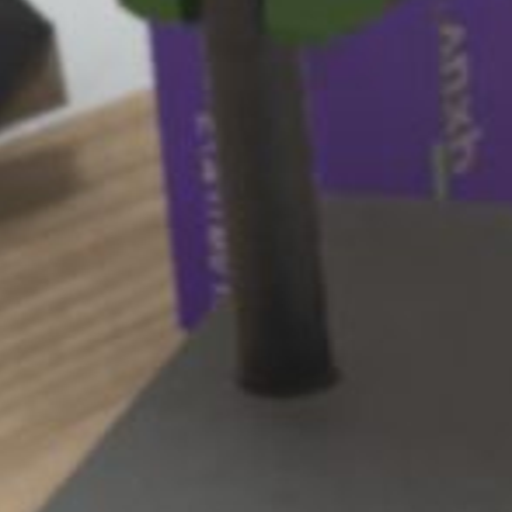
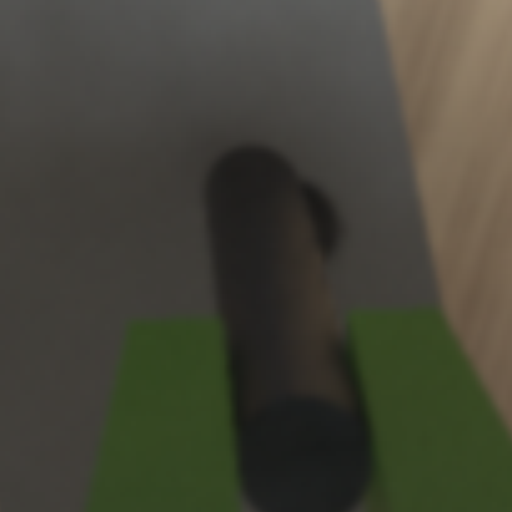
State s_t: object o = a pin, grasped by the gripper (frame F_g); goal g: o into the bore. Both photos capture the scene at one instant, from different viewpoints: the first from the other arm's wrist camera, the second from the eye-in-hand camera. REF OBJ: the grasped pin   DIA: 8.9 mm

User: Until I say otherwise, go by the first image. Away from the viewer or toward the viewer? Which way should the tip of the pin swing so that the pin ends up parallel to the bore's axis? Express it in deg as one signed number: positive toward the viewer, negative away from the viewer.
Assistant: 4

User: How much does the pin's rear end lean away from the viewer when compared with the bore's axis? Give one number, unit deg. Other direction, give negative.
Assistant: -4

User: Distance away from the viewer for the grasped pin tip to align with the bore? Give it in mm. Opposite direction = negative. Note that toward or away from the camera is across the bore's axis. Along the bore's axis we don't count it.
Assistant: 6.6

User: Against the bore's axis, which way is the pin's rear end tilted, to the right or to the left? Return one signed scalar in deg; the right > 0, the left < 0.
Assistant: -1
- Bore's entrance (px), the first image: (289, 371)
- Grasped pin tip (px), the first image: (284, 362)
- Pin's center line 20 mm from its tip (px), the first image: (265, 174)
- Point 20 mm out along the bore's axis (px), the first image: (272, 182)
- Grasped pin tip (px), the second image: (252, 193)
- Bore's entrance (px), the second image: (285, 233)
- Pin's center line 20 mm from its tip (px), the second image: (269, 280)
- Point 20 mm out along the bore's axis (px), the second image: (312, 337)
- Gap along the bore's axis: 4.3 mm
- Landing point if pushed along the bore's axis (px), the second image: (248, 174)
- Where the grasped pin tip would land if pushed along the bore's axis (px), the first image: (288, 402)

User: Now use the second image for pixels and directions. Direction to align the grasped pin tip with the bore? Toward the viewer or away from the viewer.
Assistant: Away

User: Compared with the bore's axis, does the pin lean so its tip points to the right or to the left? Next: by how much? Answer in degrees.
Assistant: 1 deg right

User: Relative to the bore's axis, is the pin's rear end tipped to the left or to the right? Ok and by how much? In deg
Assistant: 1 deg left
